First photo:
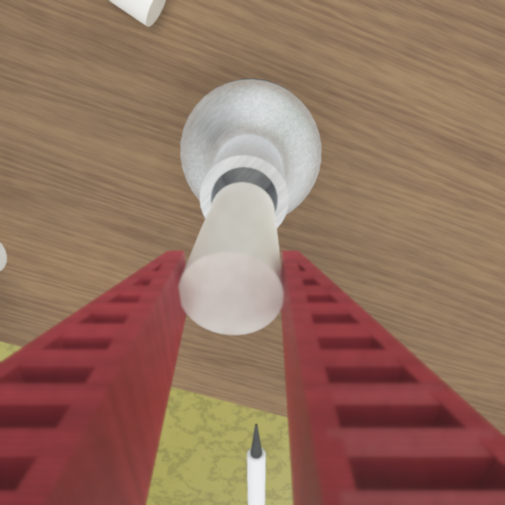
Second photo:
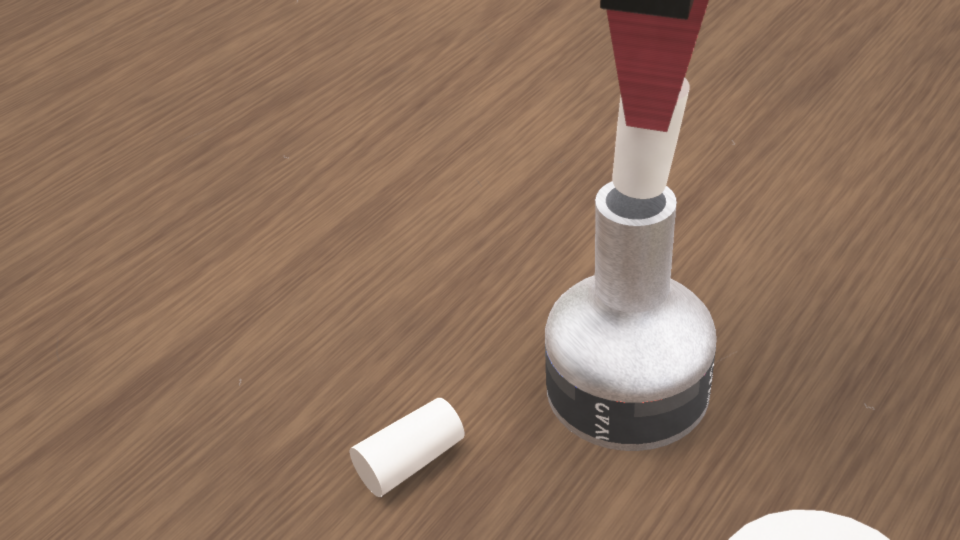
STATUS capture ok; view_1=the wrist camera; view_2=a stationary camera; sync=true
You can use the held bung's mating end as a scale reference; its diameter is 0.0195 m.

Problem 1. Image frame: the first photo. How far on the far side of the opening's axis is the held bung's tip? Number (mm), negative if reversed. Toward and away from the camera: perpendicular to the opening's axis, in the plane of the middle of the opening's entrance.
1
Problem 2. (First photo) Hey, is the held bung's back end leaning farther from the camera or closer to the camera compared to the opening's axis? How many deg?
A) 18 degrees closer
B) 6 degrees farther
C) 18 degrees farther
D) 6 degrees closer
B
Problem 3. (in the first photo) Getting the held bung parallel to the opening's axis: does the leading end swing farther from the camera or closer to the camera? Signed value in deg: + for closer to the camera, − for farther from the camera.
-6
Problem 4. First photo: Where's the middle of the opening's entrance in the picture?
[244, 200]
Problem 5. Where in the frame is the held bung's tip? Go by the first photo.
[242, 212]
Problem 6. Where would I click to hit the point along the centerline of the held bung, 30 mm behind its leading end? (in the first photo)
[234, 272]
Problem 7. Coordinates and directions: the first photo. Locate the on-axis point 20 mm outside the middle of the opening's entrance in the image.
[240, 225]
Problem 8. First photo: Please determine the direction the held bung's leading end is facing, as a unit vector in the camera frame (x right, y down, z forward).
[0.02, -0.53, 0.85]
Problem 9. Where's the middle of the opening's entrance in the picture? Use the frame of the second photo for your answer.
[635, 200]
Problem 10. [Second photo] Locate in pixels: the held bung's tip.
[639, 181]
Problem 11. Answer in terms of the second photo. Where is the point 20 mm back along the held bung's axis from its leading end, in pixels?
[647, 132]
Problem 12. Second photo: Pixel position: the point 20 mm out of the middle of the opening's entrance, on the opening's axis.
[638, 151]
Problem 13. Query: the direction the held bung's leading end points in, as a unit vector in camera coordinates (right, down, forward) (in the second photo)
[-0.03, 0.73, 0.69]
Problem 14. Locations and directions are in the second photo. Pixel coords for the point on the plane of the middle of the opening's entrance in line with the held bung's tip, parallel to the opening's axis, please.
[638, 201]
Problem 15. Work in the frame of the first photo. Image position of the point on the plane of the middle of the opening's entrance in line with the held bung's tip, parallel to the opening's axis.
[244, 203]
